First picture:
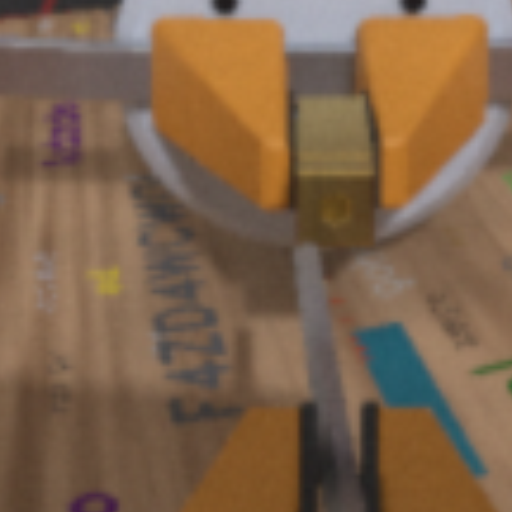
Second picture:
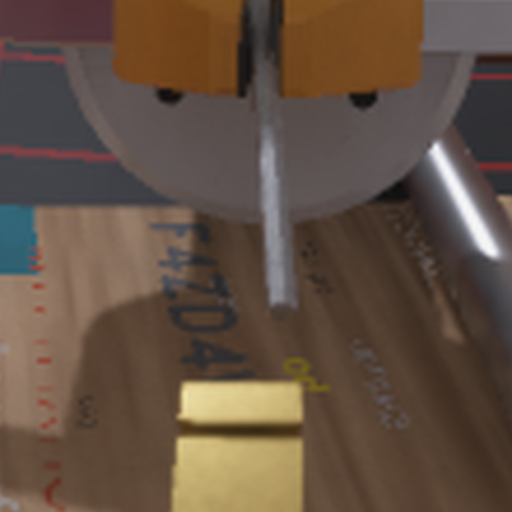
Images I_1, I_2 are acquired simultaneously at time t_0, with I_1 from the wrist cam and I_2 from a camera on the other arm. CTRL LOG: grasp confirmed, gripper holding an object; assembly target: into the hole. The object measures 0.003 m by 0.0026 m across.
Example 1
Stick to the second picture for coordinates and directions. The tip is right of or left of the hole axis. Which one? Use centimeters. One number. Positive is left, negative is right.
-0.34

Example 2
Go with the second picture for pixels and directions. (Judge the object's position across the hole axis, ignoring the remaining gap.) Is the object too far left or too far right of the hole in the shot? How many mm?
Right, 3.4 mm

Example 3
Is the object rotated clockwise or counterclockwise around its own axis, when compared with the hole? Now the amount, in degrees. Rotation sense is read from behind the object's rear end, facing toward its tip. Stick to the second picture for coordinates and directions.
Hard to tell from this view: somewhere between 31.0° clockwise and 17.0° counterclockwise. A closer look or another angle would help.

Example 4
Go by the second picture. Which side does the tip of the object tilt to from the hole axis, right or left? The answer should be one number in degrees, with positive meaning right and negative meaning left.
2.9

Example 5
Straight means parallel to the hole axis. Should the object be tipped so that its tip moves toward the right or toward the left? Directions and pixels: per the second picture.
Its tip should move toward the left.

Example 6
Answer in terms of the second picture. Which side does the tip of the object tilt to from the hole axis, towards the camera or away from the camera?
Away

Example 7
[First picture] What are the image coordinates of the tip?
[306, 253]

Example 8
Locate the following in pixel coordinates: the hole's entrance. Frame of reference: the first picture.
[335, 210]

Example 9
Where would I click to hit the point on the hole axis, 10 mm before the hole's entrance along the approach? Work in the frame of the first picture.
[337, 241]

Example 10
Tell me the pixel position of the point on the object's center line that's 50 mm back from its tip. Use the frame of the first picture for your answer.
[340, 479]

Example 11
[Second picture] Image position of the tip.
[282, 312]

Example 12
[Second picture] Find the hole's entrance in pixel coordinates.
[241, 420]

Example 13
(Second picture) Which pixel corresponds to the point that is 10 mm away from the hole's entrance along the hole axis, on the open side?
[244, 342]

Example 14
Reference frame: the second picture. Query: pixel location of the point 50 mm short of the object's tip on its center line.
[261, 30]

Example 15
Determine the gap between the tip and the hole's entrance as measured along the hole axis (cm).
1.39 cm

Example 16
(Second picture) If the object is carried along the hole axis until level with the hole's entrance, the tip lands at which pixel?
[282, 419]

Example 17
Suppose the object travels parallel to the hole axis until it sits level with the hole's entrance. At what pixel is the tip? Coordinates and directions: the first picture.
[307, 208]
